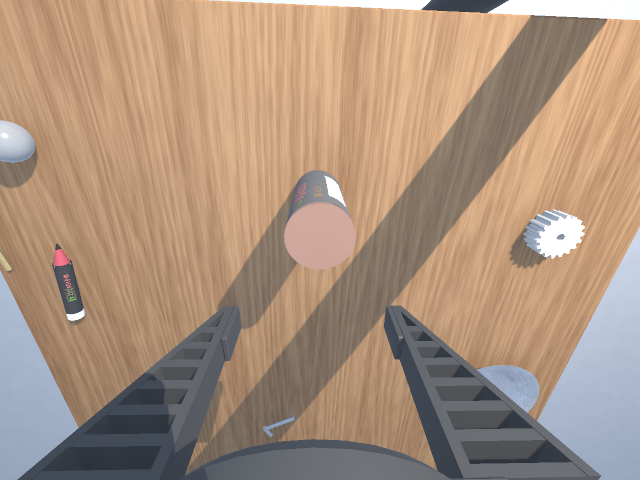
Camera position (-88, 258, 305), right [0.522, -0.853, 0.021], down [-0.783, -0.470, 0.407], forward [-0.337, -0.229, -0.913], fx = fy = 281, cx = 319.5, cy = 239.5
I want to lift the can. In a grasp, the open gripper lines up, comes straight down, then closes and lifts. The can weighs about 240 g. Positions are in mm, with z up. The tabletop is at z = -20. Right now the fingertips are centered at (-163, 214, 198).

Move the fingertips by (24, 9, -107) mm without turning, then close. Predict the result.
It slips out as the fingers close.

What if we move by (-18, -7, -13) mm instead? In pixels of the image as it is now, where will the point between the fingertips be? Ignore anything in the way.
(306, 329)

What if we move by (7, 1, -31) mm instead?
(318, 271)
